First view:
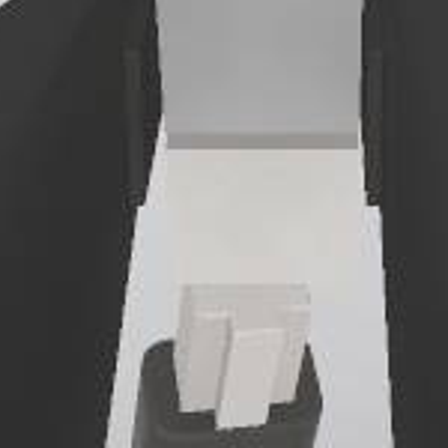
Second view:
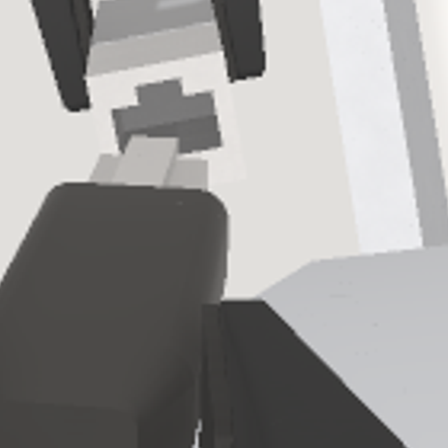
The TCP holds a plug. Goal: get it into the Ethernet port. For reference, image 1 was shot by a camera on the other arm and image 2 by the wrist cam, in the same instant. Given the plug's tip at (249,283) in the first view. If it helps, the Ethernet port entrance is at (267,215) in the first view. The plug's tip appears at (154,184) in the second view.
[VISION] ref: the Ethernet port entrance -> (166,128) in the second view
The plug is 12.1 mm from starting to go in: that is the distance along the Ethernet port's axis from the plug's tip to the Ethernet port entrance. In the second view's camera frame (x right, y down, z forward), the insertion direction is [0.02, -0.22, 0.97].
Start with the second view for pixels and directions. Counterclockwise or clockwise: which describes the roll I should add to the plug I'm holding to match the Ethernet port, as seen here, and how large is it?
Counterclockwise, 12°.
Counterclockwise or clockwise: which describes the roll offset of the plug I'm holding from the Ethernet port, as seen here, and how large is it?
Clockwise, 12°.
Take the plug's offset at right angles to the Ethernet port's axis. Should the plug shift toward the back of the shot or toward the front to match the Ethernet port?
Toward the front
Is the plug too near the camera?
No
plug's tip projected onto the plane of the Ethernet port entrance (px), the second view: (153,153)
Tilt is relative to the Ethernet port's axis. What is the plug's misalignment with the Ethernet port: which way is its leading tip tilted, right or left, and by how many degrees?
Right, 8 degrees
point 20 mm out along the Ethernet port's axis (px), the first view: (270,360)
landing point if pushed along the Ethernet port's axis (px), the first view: (246,194)
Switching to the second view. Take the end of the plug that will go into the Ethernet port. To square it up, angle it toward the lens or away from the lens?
Away from the lens
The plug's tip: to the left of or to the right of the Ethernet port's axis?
left
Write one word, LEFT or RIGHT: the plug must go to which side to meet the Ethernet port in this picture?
RIGHT
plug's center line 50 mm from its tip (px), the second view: (72,416)
